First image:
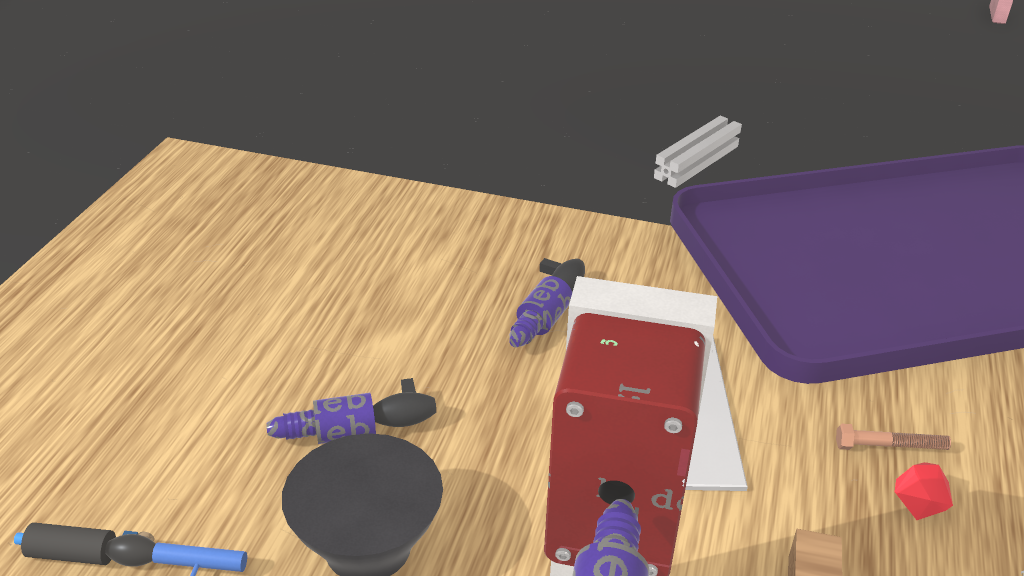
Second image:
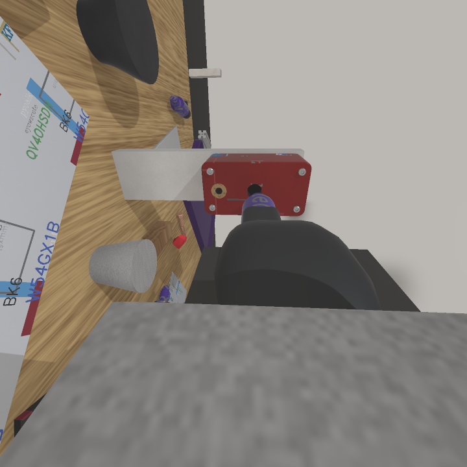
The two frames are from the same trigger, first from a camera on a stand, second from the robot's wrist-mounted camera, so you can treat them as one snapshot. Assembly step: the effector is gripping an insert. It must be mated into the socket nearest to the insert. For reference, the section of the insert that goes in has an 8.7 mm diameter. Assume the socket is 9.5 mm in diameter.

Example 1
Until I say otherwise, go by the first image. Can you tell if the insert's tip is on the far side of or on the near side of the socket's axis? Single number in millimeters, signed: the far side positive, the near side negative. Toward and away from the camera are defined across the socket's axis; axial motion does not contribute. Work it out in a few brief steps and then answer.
The first image: leading end at x=622, y=505, socket at x=616, y=493
The second image: leading end at x=257, y=197, socket at x=254, y=191
Let g be the gap along the axis, d the offset away from the first image's camera, and s the offset to the right in the first image
s ≈ 2.0 mm
In the first image it looks 2.7 mm out along the axis: 0.75 g + 0.67 d = 2.7
In the second image it looks 1.5 mm across the axis (right is positive): -0.99 d - 0.12 s = 1.5
Solving: g = 5.2 mm, d = -1.8 mm
So: -1.8
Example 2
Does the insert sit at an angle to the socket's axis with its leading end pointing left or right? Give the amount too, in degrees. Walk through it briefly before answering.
Leading end at x=622, y=505
10 mm back along its center line: x=617, y=536
If it were straight, that would be at x=617, y=536
The difference has a component of 0.0 px left
At about 4.16 px/mm, that's 0.0 / 4.16 = 0.0 mm
Its rear end leans asin(0.0 / 10) = 0° that way
So: 0 degrees
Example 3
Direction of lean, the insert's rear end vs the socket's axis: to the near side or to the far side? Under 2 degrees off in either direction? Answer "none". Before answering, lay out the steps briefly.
Leading end at x=622, y=505
10 mm back along its center line: x=617, y=536
If it were straight, that would be at x=617, y=536
The difference has a component of 0.0 px to the near side
At about 2.69 px/mm, that's 0.0 / 2.69 = 0.0 mm
Its rear end leans asin(0.0 / 10) = 0° that way
So: none
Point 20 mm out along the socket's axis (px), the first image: x=605, y=555
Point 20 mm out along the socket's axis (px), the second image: x=255, y=203
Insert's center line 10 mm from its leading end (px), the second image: x=257, y=203
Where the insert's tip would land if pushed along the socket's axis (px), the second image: x=257, y=194
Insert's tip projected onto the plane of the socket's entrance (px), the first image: x=625, y=490
